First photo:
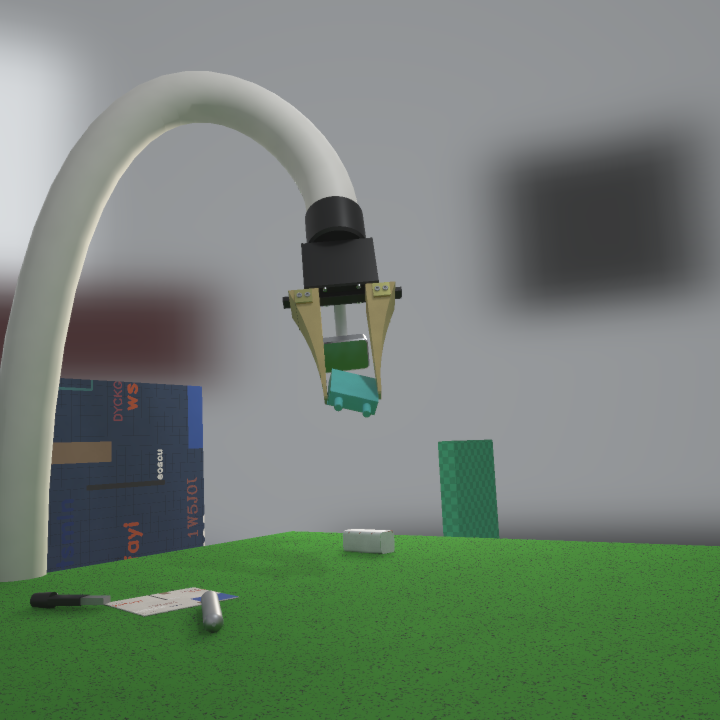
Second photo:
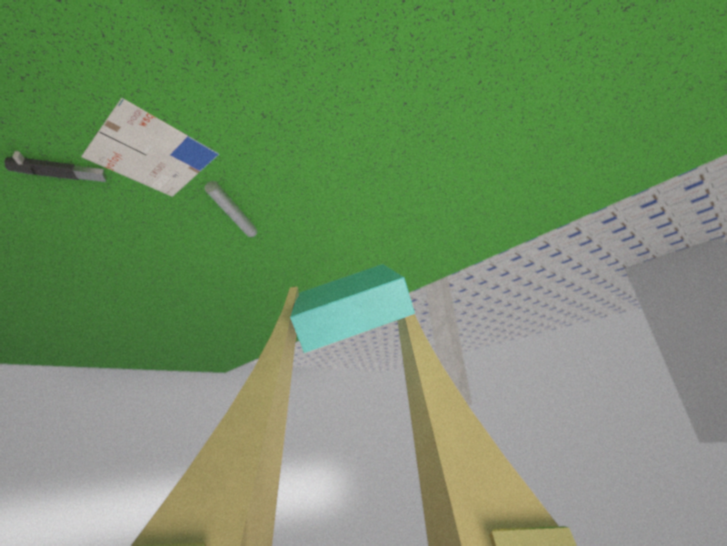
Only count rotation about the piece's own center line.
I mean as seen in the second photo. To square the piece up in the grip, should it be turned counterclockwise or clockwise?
clockwise
